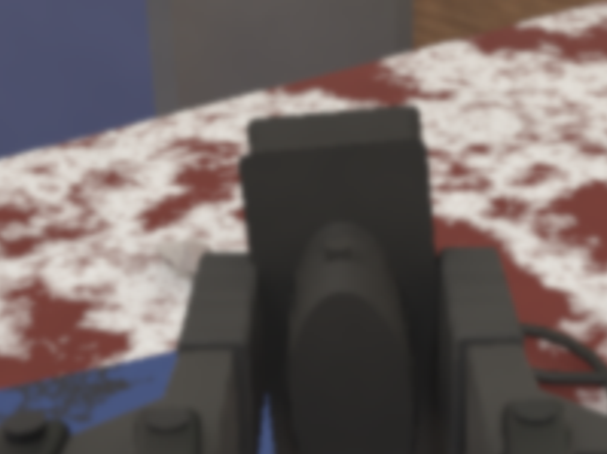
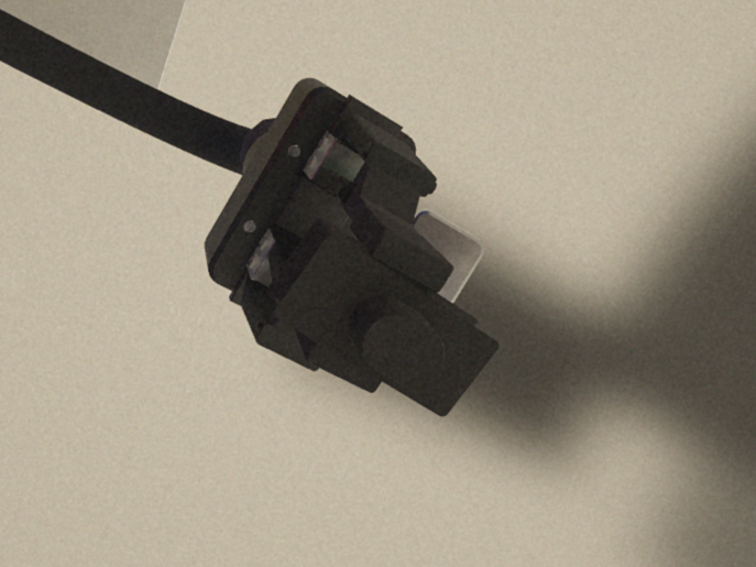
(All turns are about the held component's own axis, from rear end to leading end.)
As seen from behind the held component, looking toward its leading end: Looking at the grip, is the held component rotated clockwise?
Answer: no
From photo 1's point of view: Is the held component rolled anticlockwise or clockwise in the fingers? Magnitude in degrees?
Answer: anticlockwise, 4°
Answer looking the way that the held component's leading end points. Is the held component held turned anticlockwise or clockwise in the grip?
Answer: anticlockwise
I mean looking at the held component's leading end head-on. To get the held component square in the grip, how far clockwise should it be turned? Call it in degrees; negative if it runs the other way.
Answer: -4
